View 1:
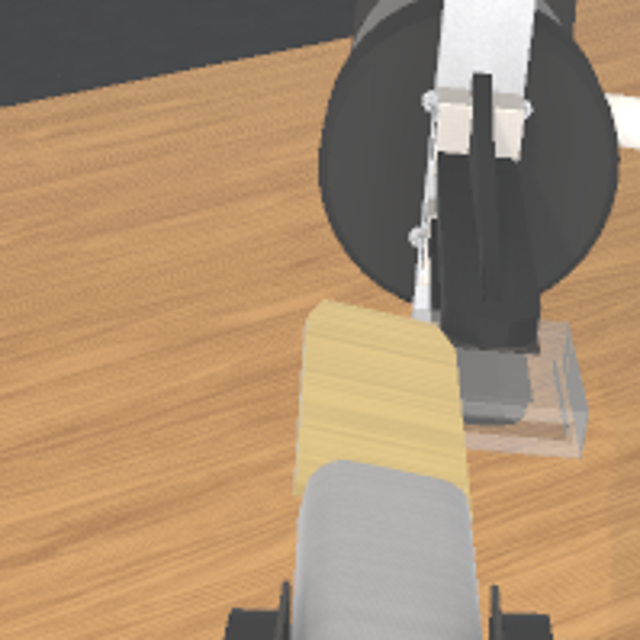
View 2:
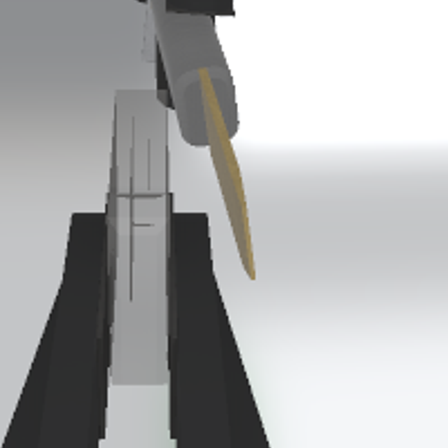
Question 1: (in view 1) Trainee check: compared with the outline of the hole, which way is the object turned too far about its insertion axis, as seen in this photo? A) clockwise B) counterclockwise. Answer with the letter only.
A

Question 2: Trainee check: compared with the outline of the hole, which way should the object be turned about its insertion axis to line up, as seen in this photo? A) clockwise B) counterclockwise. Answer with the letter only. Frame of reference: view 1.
B

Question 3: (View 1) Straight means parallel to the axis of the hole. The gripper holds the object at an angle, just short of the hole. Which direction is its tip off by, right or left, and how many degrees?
Left, 2 degrees

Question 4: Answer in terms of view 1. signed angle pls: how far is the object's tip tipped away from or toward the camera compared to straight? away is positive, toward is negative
-6°

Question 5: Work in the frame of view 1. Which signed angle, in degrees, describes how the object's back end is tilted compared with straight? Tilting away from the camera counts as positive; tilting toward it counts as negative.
+6°

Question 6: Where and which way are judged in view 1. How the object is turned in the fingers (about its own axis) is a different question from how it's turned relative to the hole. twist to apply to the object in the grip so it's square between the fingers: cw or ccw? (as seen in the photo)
ccw

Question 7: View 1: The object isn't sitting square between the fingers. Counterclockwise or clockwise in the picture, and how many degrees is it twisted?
Clockwise, 14°

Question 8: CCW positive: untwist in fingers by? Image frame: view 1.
+14°

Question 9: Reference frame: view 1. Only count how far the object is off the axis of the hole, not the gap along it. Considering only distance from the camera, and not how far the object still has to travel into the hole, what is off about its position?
It is too close to the camera

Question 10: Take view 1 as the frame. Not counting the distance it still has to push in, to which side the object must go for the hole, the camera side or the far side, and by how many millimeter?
To the far side, 22.9 mm.

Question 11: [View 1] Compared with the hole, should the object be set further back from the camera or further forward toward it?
Further back

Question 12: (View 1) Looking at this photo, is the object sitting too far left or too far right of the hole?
It's sitting too far left.

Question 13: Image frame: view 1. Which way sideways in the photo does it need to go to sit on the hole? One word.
right
